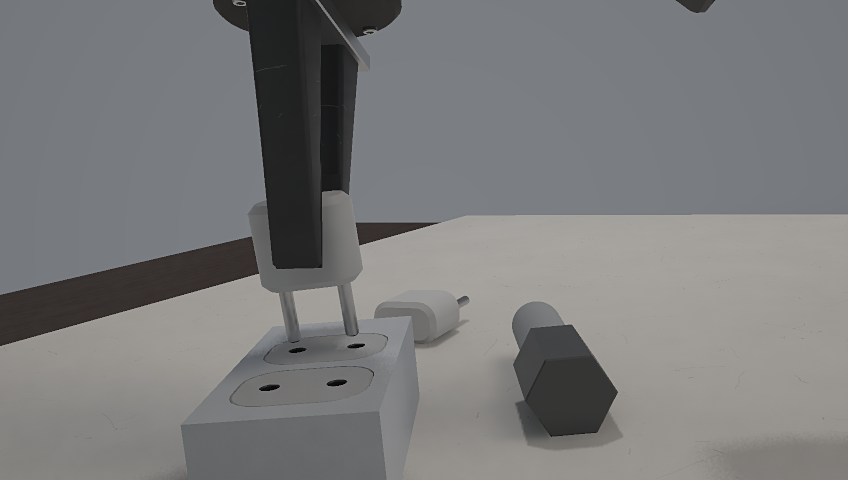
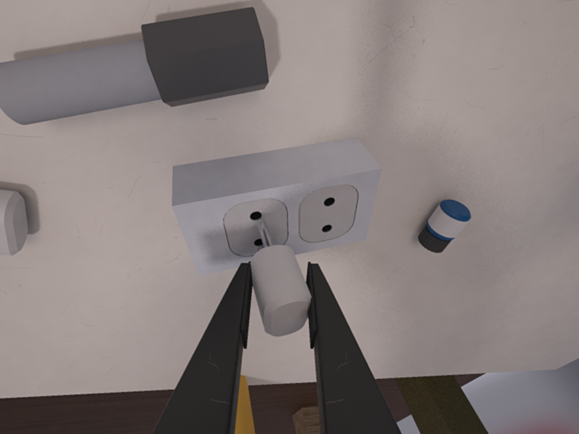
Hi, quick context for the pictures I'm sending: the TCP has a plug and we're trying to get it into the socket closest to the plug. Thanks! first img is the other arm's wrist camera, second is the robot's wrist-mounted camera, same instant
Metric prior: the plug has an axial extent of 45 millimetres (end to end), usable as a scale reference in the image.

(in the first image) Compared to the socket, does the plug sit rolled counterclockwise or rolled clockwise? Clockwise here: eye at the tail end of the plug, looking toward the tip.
clockwise
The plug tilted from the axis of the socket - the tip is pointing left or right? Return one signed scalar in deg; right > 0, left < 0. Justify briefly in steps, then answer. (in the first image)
Tip at [323, 338]
20 mm back along its center line: [312, 277]
If it were straight, that would be at [316, 276]
The difference has a component of 3.8 px left
At about 3.22 px/mm, that's 3.8 / 3.22 = 1.2 mm
Its tail end leans asin(1.2 / 20) = 3° that way, so its tip points right
Final answer: +3
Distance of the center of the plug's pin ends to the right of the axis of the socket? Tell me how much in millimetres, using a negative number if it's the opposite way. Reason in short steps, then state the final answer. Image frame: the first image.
Tip at [323, 338], socket at [326, 348]
Gap along the axis ≈ 3.6 mm
Pushed straight in, it lands at [324, 349]
Its miss has a component of 1.9 px left
Scale that way ≈ 3.17 px/mm
Offset = 1.9 / 3.17 = 0.6 mm
Final answer: -0.6
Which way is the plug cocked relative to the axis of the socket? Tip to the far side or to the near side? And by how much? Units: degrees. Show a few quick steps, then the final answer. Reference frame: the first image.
Tip at [323, 338]
20 mm back along its center line: [312, 277]
If it were straight, that would be at [316, 276]
The difference has a component of 0.5 px to the near side
At about 0.57 px/mm, that's 0.5 / 0.57 = 0.9 mm
Its tail end leans asin(0.9 / 20) = 3° that way, so its tip points to the far side
Final answer: far side, 3°
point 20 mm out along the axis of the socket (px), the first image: [319, 286]
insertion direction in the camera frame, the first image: [0.10, 0.98, 0.15]
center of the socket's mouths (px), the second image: [257, 229]
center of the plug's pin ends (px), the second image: [261, 235]
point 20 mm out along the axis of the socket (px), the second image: [265, 261]
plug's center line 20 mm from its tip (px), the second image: [272, 268]
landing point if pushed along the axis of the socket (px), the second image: [259, 229]
